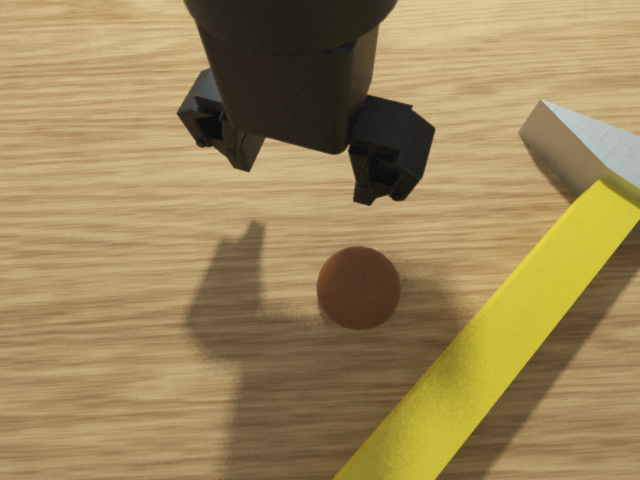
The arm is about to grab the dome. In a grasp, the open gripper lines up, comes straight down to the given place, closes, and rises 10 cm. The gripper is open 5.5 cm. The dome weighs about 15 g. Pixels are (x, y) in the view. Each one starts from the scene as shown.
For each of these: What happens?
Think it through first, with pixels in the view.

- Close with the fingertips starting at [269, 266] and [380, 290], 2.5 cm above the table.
Way in: clear.
Between the pads: nothing. They close 0.2 cm short of it.
Answer: The fingers miss it, and close on air.

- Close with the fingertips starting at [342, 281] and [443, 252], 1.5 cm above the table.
Way in: a finger hits the dome at [343, 280].
Answer: A finger hits the dome on the way in.
